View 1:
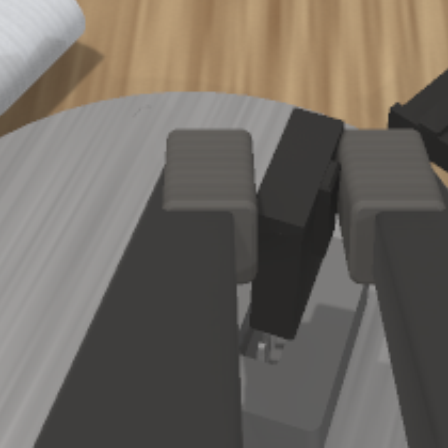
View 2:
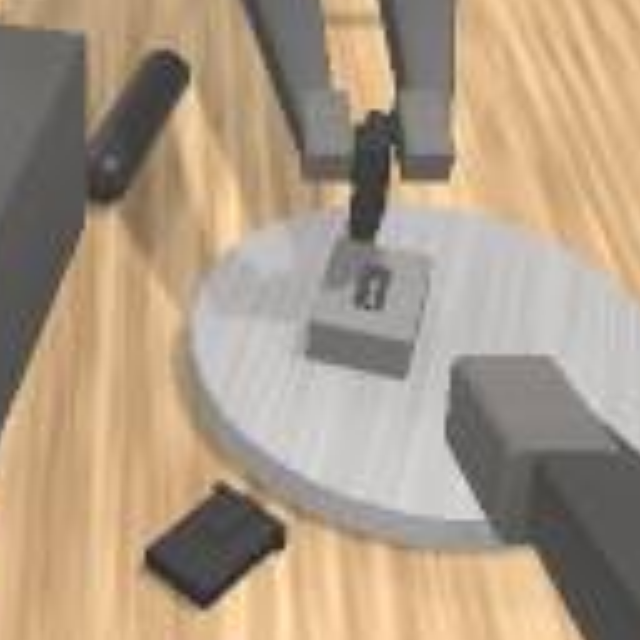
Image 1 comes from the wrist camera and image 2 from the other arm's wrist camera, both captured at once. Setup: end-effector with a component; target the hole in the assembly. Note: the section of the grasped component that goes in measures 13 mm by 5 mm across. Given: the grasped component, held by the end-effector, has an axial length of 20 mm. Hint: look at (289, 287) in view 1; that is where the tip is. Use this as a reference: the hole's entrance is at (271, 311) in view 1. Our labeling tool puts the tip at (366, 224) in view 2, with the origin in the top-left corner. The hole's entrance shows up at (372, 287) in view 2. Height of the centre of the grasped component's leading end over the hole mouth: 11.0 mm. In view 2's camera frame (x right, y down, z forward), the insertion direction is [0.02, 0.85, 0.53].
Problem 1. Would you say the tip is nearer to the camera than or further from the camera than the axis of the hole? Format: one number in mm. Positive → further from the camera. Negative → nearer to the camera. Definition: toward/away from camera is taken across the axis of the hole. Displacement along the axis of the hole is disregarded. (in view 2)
5
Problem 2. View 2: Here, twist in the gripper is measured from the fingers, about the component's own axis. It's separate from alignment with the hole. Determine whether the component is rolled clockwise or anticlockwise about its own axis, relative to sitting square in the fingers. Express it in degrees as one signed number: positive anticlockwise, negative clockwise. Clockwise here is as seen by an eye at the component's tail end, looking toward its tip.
-20
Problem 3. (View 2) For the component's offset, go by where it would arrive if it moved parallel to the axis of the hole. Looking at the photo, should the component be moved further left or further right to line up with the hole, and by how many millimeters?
Further right, 3 mm
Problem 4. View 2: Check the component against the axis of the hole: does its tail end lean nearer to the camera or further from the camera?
Further
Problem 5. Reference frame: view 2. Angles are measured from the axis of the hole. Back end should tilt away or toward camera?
toward
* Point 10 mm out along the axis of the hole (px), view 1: (273, 256)
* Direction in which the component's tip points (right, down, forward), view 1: [-0.01, 0.78, 0.62]
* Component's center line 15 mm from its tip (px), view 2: (374, 155)
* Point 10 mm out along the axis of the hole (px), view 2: (378, 244)
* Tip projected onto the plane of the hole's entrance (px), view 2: (360, 270)
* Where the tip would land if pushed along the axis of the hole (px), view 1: (285, 348)
